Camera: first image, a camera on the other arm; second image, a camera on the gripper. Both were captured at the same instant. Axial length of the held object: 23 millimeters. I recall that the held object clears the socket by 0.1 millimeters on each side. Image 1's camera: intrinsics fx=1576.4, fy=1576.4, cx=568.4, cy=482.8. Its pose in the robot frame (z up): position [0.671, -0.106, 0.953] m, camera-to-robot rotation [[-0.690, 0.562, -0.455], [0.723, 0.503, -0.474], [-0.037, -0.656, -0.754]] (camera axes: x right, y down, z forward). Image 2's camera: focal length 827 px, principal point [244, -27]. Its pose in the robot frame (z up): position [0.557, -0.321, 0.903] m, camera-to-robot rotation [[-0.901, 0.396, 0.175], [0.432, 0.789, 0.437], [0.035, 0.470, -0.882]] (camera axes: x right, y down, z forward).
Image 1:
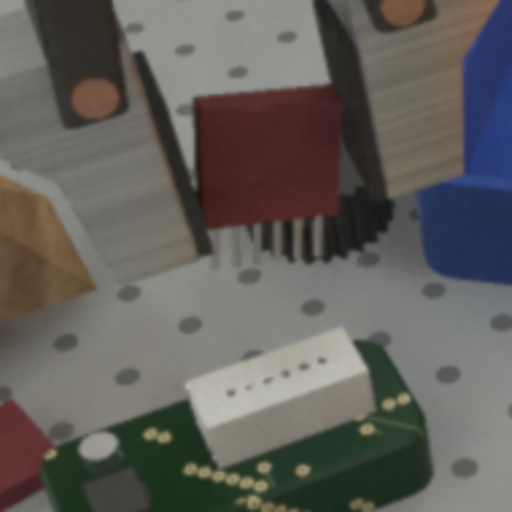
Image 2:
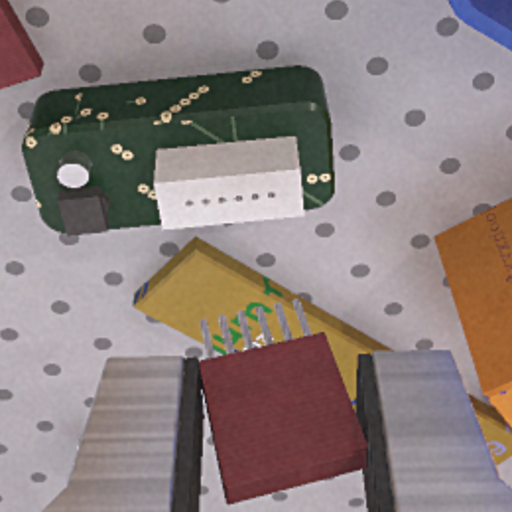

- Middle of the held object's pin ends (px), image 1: [267, 261]
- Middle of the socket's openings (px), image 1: [276, 376]
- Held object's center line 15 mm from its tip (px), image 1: [268, 156]
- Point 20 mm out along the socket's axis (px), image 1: [247, 260]
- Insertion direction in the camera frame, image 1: [0.04, 0.66, 0.75]
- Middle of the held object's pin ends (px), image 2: [250, 311]
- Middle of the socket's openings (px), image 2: [230, 200]
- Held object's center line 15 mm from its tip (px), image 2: [279, 413]
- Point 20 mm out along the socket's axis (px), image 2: [233, 307]
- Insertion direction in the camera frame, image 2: [-0.04, -0.47, 0.88]
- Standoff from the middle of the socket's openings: 19.9 mm
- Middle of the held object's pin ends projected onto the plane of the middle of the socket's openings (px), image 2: [244, 204]
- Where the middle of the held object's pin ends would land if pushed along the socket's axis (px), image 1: [294, 376]
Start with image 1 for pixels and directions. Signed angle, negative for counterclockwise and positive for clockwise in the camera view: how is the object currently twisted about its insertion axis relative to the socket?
3°
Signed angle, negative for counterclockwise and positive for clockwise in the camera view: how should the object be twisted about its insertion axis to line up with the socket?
-3°
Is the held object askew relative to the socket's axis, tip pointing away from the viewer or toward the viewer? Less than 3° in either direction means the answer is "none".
none
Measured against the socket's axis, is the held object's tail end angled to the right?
Yes
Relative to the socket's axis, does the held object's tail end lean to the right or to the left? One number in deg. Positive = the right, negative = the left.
11
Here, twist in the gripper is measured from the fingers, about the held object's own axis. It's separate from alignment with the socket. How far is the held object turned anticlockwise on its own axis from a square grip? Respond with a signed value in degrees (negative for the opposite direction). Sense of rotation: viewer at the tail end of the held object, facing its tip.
0
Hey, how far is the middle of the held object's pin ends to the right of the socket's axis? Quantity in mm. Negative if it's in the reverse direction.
2.3
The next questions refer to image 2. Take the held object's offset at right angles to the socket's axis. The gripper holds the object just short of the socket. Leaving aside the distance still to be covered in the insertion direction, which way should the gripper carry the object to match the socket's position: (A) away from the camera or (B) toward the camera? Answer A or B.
B
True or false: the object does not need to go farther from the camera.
True
